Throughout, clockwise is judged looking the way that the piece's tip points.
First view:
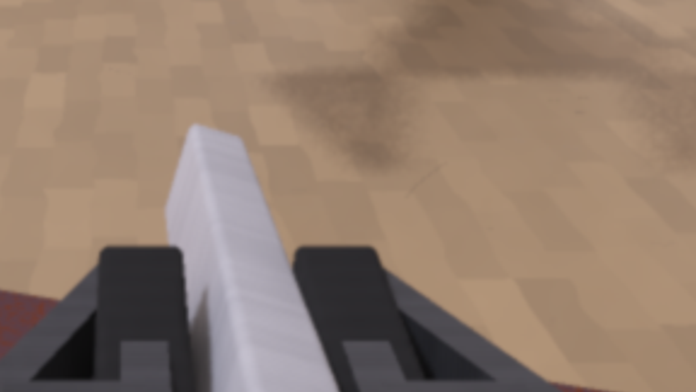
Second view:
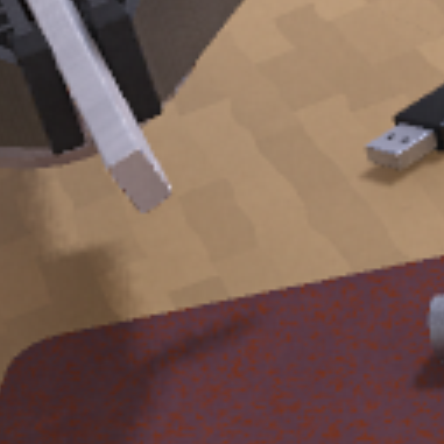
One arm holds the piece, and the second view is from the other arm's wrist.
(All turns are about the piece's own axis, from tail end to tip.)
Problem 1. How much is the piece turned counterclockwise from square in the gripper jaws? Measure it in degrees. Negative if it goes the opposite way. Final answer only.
-16
